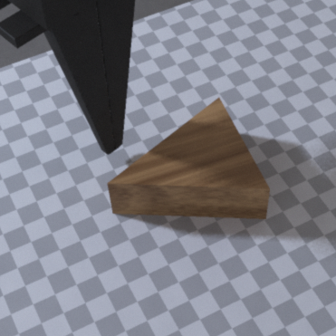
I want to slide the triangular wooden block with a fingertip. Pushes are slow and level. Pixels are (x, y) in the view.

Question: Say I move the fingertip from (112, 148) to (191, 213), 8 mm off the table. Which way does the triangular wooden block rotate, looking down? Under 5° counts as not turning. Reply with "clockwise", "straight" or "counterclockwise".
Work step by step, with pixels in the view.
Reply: In the view, it goes mostly right.
The center of mass is at (199, 170). Projected to the push's height, it's at (199, 177).
The push's line passes below the center of mass.
Pushing right, below the center of mass, turns it counterclockwise.
Answer: counterclockwise
